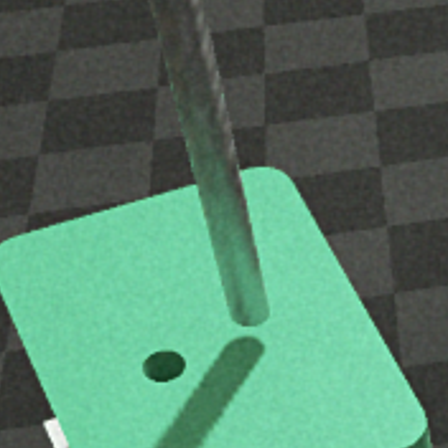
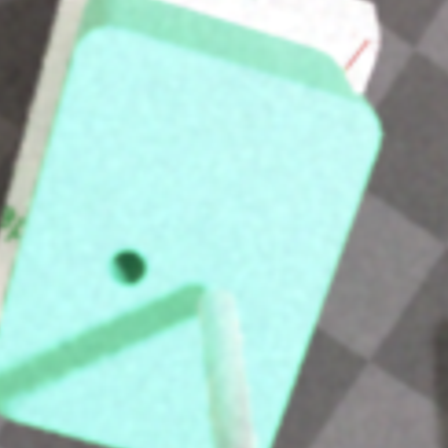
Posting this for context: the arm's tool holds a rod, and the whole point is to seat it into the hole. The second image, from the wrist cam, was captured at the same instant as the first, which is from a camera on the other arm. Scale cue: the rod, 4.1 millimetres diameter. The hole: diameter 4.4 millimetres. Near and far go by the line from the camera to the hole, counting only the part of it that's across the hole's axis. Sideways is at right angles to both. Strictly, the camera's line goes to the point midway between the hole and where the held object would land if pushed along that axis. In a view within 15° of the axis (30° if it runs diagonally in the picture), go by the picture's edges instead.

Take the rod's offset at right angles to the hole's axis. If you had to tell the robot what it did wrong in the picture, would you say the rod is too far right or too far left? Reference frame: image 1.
I'd say it's too far right.

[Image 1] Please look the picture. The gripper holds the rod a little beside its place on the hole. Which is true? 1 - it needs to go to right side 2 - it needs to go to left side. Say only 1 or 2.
2

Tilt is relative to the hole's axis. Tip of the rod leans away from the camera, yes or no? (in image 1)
Yes

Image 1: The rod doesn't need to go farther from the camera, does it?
No, it doesn't.

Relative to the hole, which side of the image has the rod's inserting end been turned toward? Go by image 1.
Left

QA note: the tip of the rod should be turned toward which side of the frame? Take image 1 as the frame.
Right

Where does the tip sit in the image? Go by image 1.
[250, 313]

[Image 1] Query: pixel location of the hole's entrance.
[164, 366]

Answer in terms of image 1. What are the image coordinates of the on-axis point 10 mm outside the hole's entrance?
[138, 301]

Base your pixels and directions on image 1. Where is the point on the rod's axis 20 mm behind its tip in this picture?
[219, 182]

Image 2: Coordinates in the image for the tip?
[216, 303]

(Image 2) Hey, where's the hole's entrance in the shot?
[128, 267]

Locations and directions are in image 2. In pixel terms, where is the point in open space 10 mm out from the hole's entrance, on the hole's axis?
[128, 296]

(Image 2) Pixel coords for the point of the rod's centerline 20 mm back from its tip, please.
[226, 387]

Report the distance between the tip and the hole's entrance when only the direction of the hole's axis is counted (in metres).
0.0035 m

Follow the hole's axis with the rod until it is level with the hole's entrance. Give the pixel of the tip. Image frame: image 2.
[214, 293]

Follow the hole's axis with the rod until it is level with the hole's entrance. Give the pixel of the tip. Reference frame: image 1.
[257, 335]
